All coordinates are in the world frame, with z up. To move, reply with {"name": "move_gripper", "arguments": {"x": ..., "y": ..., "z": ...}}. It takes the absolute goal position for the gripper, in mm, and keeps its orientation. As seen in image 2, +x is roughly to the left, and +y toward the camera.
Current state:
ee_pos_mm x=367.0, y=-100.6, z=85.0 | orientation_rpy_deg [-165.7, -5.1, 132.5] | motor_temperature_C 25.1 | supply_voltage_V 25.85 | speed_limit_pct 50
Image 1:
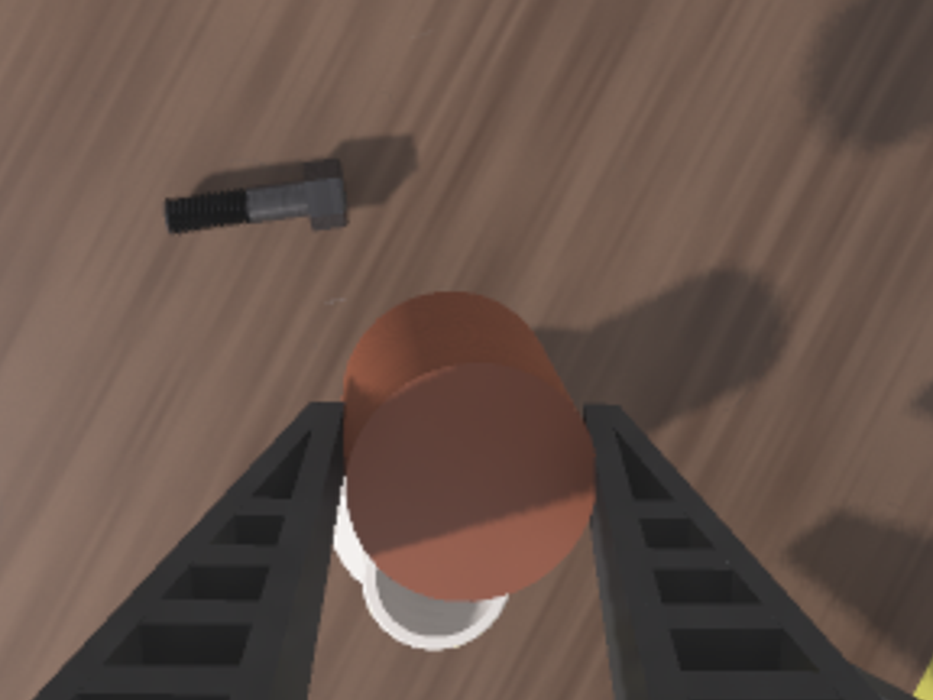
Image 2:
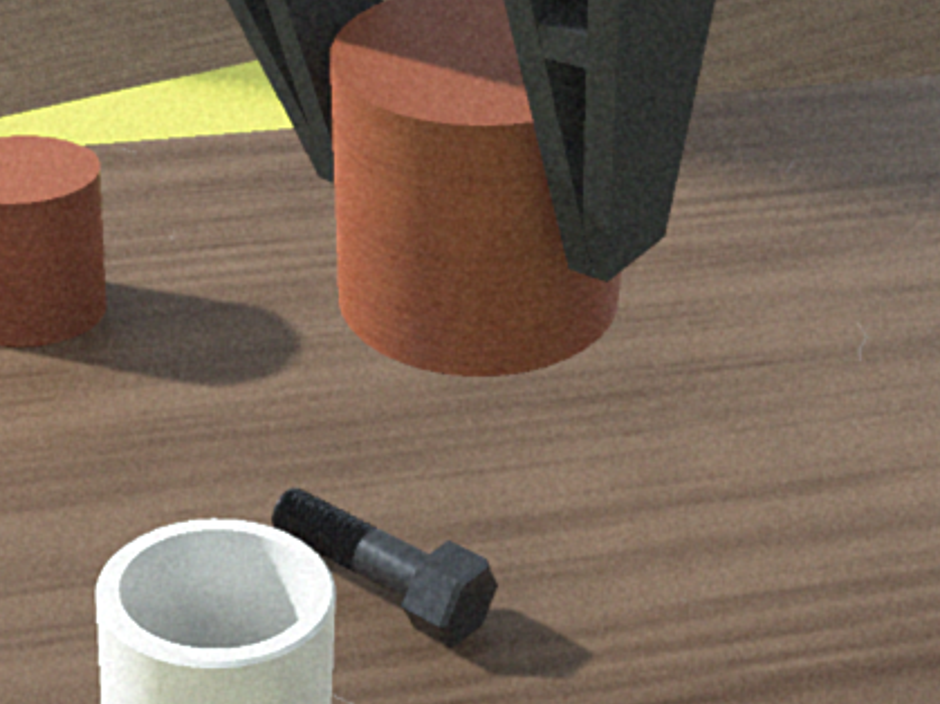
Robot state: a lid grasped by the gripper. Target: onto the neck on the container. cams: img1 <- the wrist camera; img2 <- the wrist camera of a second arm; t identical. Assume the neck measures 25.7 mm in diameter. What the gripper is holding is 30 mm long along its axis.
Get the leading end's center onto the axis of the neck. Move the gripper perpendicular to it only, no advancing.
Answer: {"name": "move_gripper", "arguments": {"x": 394.8, "y": -75.1, "z": 85.0}}

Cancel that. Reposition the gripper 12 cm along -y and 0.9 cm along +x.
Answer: {"name": "move_gripper", "arguments": {"x": 376.0, "y": -220.6, "z": 85.0}}

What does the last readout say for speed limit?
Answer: 50%
